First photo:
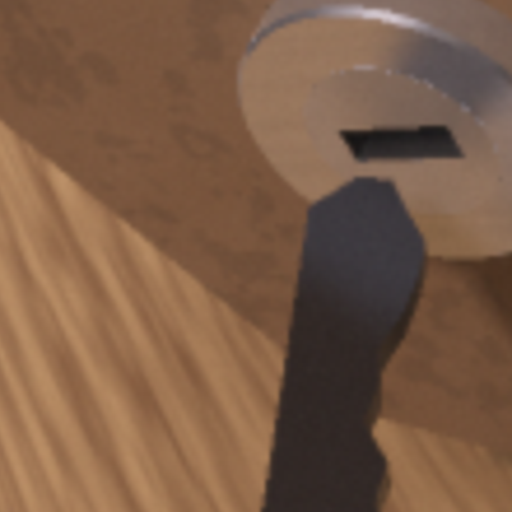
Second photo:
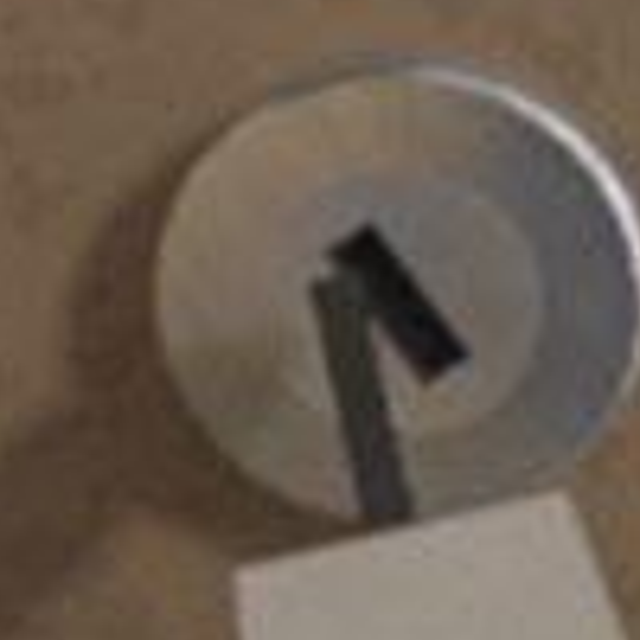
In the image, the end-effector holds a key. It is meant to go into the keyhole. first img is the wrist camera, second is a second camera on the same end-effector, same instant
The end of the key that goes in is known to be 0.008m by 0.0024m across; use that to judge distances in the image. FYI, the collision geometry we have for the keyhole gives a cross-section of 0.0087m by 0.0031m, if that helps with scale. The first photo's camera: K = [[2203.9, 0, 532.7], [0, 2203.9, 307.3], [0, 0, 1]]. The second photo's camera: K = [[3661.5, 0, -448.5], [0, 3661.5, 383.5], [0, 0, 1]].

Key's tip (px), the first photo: (374,191)
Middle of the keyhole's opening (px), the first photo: (401,143)
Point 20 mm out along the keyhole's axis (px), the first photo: (287,375)
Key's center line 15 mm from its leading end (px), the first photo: (354,351)
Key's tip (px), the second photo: (341,309)
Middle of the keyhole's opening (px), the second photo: (397,303)
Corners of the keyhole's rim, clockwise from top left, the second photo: (320,251), (371,218), (474,355), (423,388)
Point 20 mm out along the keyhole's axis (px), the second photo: (365,443)
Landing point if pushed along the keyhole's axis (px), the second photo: (346,292)
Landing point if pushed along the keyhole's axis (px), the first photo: (388,162)
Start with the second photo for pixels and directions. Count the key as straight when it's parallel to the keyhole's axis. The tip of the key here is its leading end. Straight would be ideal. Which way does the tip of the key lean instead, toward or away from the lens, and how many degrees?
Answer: Toward the lens, 12°
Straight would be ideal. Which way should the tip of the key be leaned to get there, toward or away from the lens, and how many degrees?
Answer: Away from the lens, 12°
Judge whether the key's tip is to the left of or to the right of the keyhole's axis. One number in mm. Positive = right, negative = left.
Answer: -2.6
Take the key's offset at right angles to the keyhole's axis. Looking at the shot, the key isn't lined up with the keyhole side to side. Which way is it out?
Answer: Left
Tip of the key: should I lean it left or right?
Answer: Right.
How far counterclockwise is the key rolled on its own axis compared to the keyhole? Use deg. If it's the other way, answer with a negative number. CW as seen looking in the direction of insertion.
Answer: -23
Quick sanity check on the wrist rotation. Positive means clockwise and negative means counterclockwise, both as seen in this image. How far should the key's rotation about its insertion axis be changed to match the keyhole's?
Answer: -23°
